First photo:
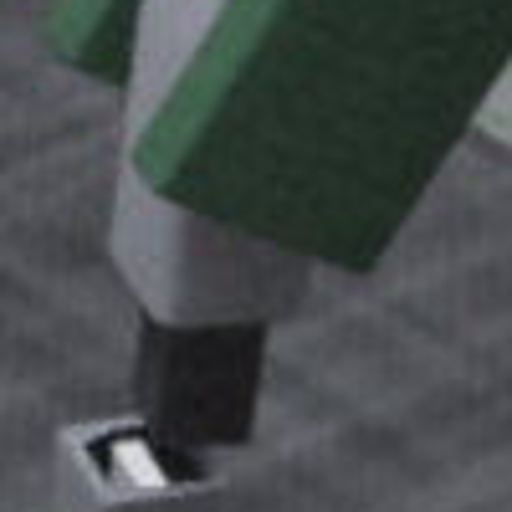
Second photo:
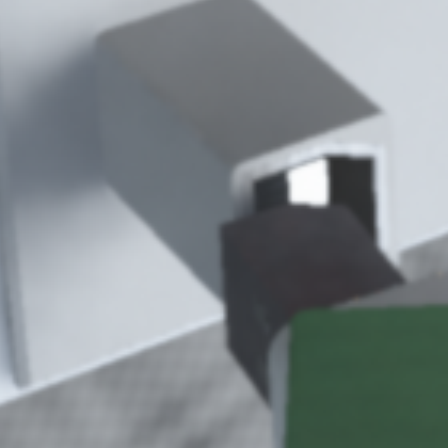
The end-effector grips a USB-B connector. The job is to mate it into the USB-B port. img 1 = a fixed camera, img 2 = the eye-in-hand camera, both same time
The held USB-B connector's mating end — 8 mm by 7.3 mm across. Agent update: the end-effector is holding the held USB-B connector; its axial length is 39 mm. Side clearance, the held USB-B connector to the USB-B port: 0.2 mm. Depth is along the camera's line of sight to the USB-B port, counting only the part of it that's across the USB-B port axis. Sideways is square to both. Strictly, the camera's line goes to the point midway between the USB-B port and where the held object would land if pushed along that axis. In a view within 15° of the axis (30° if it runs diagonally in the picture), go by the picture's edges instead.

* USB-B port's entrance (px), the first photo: (140, 457)
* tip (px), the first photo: (186, 421)
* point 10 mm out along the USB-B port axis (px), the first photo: (145, 347)
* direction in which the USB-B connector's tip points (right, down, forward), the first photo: [-0.05, 0.90, 0.42]
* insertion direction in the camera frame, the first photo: [0.04, 0.89, 0.46]
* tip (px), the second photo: (283, 264)
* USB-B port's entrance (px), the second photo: (317, 221)
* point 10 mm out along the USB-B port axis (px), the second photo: (410, 310)
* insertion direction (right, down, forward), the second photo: [-0.55, -0.32, 0.77]
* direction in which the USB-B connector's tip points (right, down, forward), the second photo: [-0.47, -0.36, 0.81]
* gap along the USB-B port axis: 3 mm
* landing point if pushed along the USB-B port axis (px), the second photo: (259, 241)
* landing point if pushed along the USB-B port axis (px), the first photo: (185, 450)

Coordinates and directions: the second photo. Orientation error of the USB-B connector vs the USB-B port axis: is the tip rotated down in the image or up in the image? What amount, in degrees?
up, 5°

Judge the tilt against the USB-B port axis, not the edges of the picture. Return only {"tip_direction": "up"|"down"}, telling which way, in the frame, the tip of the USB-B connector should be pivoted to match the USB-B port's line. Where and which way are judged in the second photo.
{"tip_direction": "down"}

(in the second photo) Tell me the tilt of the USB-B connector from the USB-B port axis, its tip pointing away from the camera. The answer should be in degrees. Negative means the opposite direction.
+2

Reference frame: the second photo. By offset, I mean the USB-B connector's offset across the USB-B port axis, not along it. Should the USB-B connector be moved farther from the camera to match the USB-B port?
Yes

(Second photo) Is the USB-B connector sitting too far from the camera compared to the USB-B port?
No
